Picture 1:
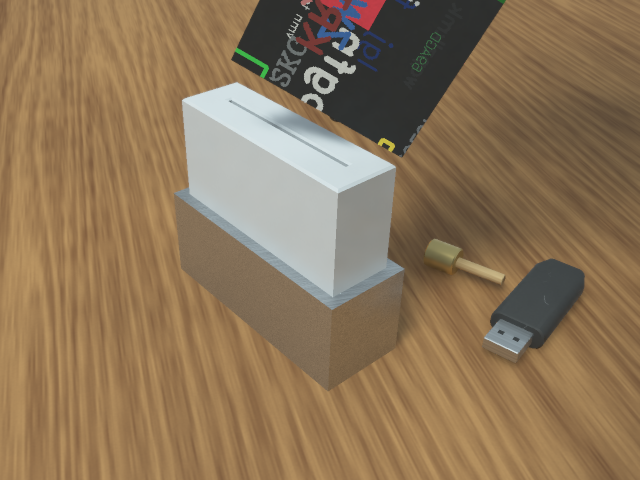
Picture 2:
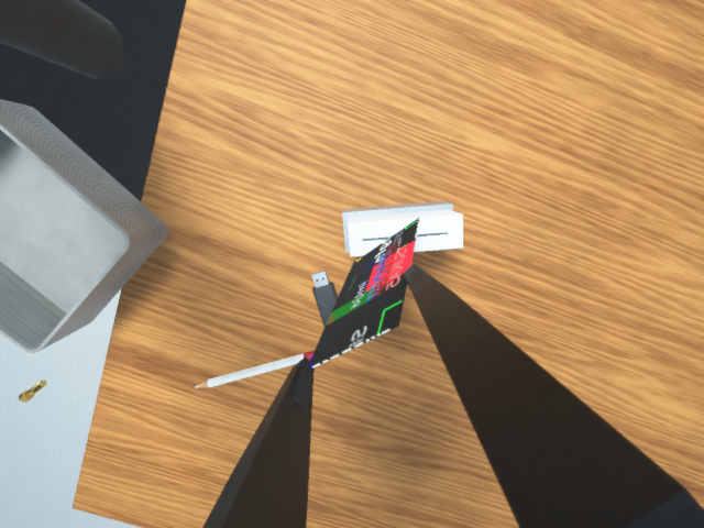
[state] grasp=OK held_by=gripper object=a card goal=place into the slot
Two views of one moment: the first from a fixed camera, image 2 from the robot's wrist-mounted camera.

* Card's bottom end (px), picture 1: (317, 109)
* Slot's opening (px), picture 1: (284, 129)
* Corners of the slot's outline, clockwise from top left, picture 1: (229, 100), (232, 99), (347, 162), (343, 164)
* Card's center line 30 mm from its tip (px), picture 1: (372, 12)
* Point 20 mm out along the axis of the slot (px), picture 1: (284, 64)
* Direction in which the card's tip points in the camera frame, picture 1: [-0.46, 0.73, 0.50]
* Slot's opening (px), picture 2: (405, 237)
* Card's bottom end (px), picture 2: (384, 241)
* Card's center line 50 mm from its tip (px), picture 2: (366, 294)
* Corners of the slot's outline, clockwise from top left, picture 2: (363, 239), (446, 232), (446, 234), (363, 241)
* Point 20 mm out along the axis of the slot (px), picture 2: (410, 242)
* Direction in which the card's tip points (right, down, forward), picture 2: [0.25, -0.56, 0.79]
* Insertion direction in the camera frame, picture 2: [0.00, -0.23, 0.97]
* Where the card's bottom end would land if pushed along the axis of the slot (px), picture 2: (382, 238)
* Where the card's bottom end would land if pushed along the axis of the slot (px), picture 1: (316, 147)
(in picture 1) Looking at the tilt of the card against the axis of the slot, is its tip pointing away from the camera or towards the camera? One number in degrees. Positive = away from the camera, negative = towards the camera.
-0.7
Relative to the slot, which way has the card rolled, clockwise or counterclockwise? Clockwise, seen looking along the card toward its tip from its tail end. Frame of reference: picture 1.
Counterclockwise
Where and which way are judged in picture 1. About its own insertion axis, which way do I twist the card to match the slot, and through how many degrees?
Clockwise, through 37.6 degrees.
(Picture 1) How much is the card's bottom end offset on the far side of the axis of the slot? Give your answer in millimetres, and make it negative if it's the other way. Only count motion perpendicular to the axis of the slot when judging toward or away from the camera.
-10.9
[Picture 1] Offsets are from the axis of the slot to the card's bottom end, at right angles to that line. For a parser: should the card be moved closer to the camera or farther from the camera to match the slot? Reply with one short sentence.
It should be moved farther from the camera.
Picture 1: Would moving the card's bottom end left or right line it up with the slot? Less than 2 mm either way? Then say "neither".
Left
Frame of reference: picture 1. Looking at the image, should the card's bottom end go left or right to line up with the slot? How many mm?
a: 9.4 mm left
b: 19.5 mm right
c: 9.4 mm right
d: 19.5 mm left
a
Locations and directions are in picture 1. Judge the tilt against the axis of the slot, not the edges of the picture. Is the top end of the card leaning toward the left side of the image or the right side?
Right side
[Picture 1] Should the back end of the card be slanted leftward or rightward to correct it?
It should be slanted leftward.
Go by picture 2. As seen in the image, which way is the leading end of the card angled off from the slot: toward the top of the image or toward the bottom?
top
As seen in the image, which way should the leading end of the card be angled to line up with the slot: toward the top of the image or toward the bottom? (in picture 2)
bottom
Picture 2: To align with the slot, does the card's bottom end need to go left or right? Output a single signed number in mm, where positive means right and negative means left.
14.4
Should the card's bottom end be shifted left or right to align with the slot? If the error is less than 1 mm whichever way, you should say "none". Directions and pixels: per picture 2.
Right
